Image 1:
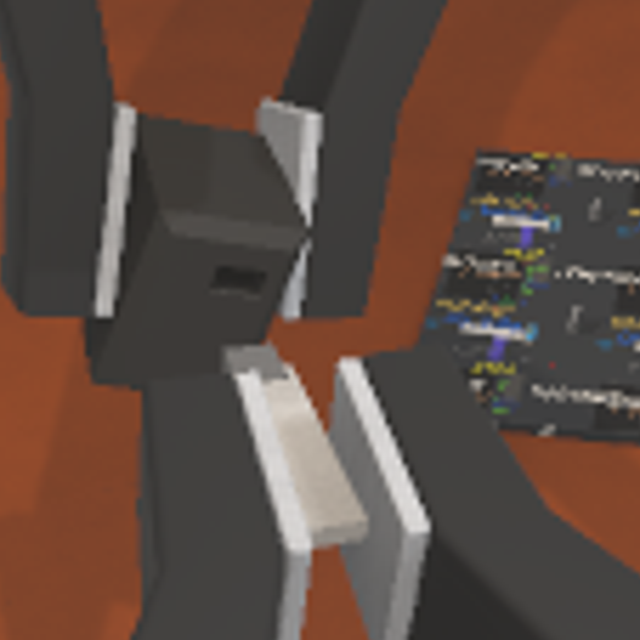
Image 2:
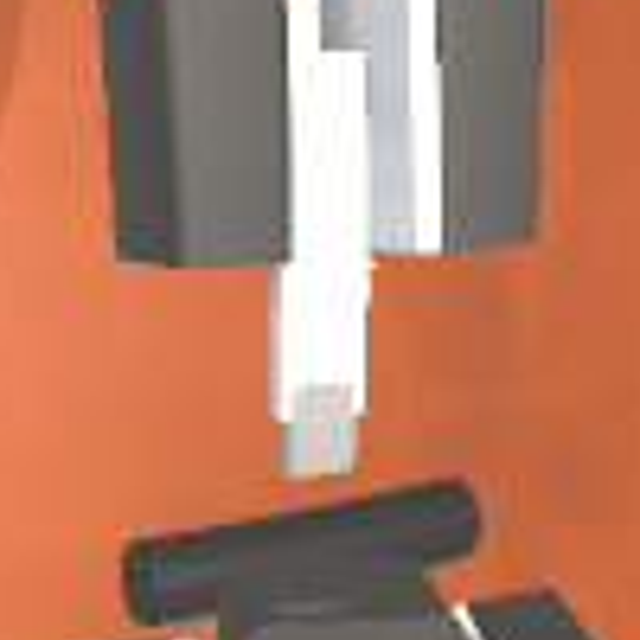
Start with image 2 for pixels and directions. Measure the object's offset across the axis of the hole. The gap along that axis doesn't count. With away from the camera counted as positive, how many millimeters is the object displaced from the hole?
3.2 mm
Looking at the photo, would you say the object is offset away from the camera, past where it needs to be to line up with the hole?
Yes
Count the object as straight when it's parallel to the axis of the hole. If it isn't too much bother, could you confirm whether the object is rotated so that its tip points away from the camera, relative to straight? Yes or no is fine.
Yes
